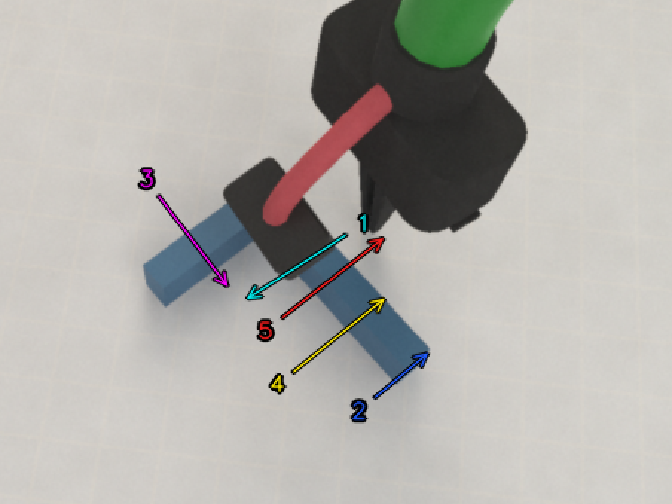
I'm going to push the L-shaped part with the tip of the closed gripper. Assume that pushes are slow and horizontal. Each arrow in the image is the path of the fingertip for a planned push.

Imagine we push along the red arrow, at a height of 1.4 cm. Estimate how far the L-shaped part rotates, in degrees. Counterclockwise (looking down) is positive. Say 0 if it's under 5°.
27
